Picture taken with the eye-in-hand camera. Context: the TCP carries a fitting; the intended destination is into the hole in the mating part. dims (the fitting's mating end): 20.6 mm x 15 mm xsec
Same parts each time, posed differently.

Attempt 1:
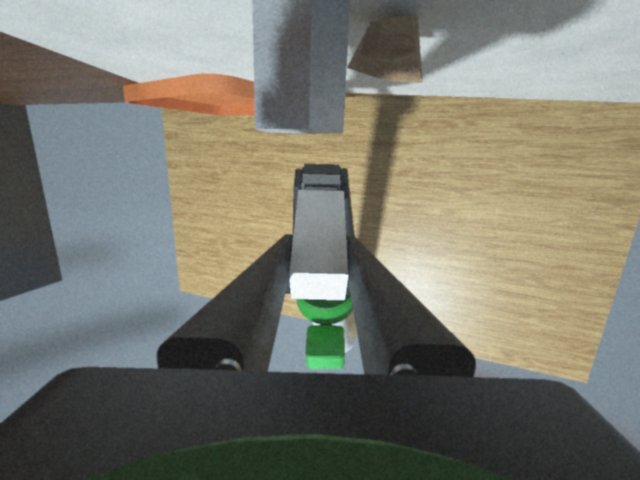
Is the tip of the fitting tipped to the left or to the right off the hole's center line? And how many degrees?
0°
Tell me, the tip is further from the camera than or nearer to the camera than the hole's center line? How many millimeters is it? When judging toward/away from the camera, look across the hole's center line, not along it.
0.0 mm
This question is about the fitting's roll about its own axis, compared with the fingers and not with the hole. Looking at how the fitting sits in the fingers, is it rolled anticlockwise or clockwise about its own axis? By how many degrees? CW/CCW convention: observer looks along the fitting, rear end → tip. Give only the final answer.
0°
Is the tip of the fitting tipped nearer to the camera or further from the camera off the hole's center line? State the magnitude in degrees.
0°
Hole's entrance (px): [320, 195]
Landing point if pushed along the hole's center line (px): [320, 195]

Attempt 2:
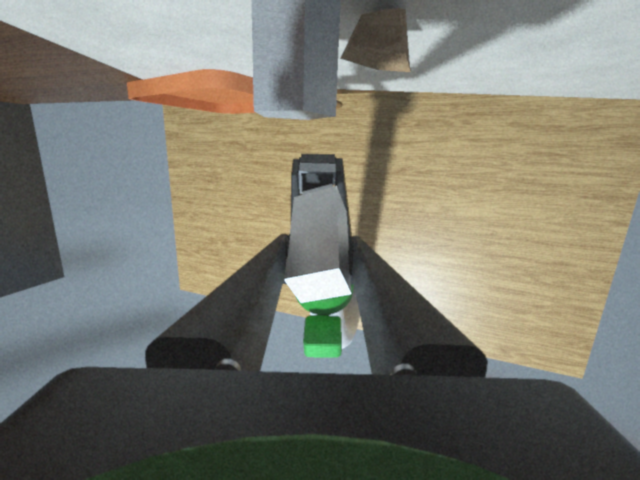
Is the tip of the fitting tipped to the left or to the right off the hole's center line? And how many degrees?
0°
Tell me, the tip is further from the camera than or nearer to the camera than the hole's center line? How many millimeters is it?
0.0 mm
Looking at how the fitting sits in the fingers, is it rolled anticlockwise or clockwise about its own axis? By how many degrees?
Anticlockwise, 20°
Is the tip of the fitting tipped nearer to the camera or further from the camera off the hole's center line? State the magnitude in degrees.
0°
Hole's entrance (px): [317, 183]
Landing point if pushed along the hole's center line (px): [321, 183]

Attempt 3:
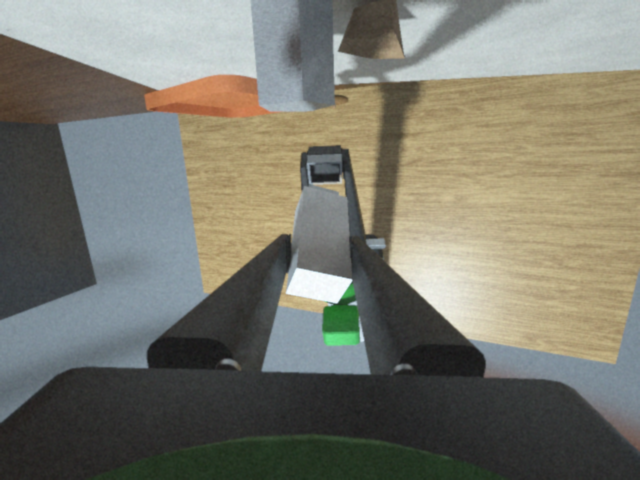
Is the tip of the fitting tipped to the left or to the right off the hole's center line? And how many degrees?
0°
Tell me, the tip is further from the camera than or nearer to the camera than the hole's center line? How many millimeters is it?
Nearer, 1.4 mm
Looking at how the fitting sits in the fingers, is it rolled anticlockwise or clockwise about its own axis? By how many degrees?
Clockwise, 16°
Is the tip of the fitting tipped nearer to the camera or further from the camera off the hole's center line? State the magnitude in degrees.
0°
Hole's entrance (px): [324, 173]
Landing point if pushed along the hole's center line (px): [321, 171]

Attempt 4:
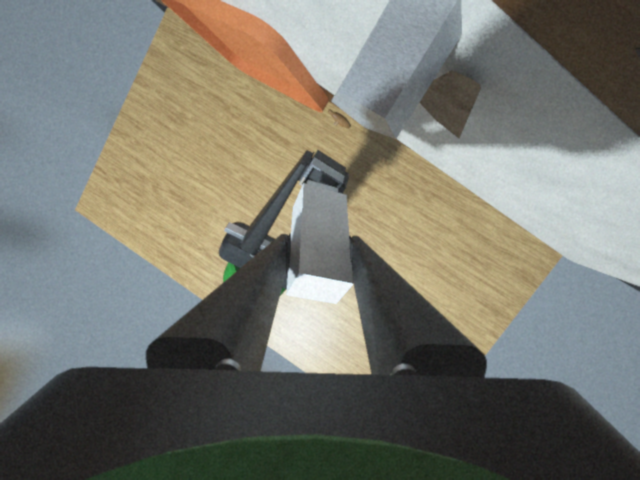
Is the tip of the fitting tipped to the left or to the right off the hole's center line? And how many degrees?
Left, 11°
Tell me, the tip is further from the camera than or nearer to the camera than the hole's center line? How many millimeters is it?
Nearer, 2.8 mm
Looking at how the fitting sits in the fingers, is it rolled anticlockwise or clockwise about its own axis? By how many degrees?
Clockwise, 19°
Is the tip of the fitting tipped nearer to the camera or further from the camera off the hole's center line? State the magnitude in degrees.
Nearer, 7°
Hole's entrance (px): [320, 183]
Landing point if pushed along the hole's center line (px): [322, 180]

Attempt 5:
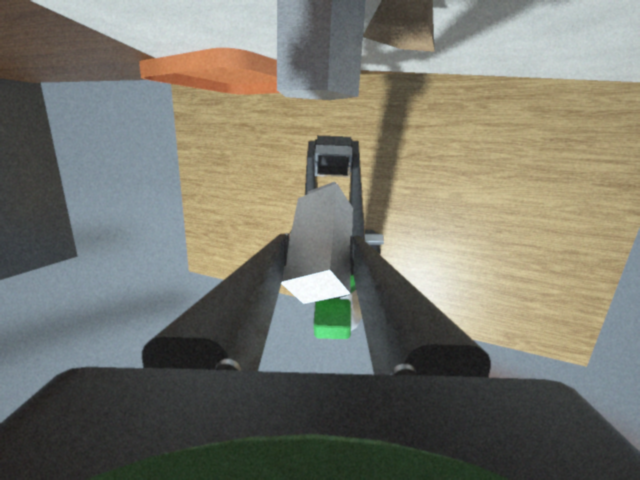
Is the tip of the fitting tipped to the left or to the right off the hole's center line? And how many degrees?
Right, 3°
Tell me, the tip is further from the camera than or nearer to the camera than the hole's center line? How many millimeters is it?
Further, 5.8 mm
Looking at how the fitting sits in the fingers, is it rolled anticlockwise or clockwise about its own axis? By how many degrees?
Anticlockwise, 30°
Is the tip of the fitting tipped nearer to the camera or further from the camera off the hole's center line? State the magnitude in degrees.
0°
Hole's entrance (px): [332, 165]
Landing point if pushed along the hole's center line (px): [327, 172]

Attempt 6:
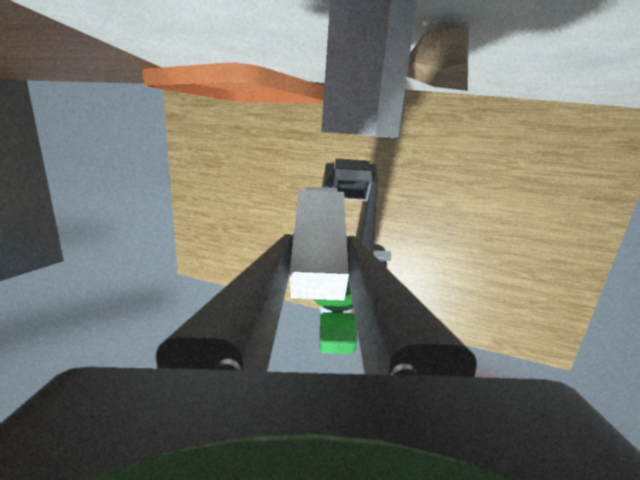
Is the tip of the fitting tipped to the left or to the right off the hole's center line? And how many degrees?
0°
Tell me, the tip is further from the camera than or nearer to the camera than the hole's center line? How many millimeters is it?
Nearer, 4.6 mm
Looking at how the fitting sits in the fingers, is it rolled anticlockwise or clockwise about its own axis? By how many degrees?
Clockwise, 1°
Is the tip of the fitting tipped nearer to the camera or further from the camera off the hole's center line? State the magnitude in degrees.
Further, 3°
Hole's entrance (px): [352, 190]
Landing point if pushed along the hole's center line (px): [321, 185]

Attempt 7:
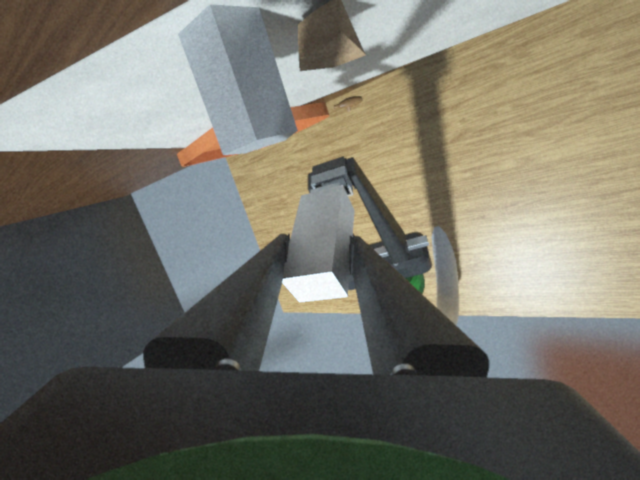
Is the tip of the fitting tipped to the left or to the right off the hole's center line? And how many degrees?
Right, 6°
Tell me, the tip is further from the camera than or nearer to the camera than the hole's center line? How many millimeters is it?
Nearer, 6.2 mm
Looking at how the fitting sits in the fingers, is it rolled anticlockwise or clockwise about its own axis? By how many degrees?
Anticlockwise, 25°
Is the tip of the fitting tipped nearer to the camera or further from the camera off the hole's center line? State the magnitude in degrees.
Nearer, 3°
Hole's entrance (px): [332, 189]
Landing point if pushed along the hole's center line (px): [329, 182]
